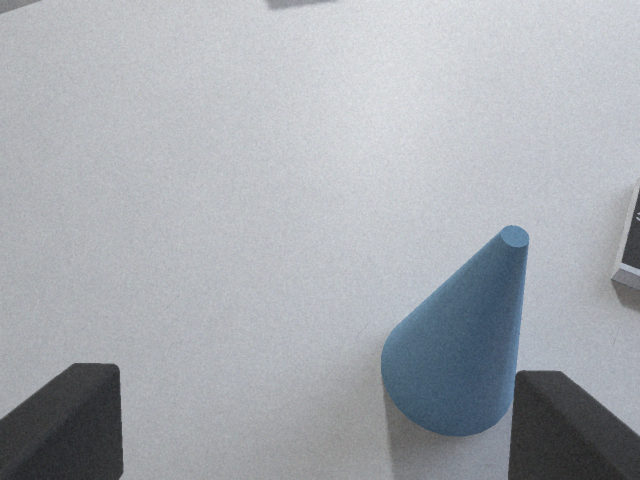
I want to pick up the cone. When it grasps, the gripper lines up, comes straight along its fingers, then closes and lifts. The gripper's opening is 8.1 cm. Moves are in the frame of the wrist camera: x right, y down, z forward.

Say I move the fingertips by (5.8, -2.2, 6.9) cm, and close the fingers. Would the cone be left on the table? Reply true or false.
true

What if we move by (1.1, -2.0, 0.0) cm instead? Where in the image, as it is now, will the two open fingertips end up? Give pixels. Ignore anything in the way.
(176, 322) and (564, 329)

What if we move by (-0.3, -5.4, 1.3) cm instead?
(131, 172) and (476, 177)

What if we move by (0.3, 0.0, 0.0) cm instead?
(134, 420) and (522, 426)
